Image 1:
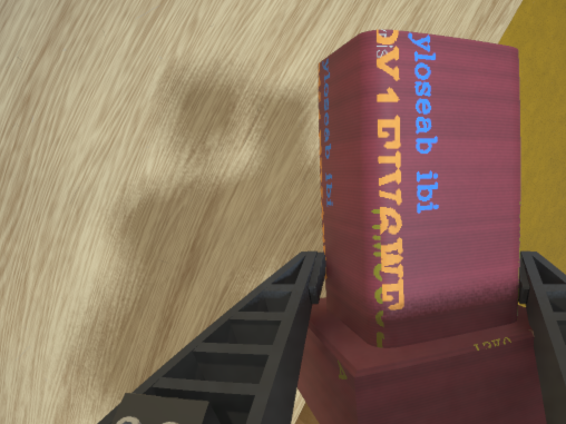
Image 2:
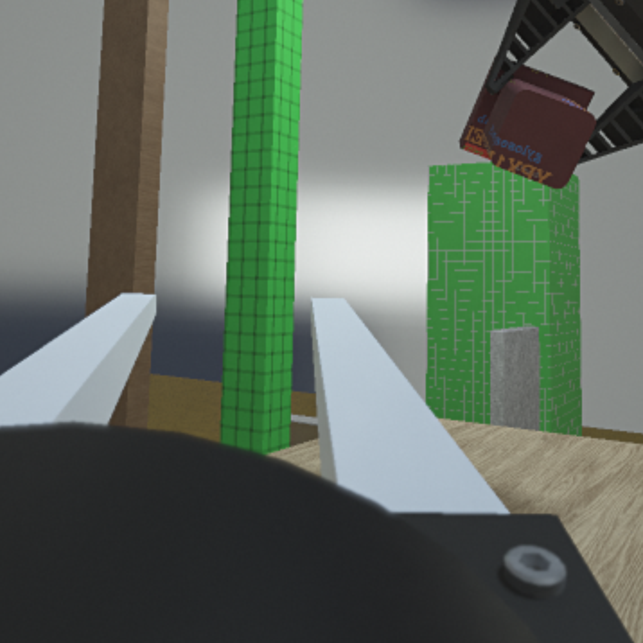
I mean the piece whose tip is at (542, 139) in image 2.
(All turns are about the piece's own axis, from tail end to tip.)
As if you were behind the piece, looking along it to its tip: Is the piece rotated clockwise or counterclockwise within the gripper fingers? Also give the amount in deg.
clockwise, 28°
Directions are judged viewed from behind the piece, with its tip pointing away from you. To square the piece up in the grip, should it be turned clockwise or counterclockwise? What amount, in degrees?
counterclockwise, 28°
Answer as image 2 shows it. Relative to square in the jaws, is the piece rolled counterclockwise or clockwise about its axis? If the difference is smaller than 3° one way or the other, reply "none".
counterclockwise
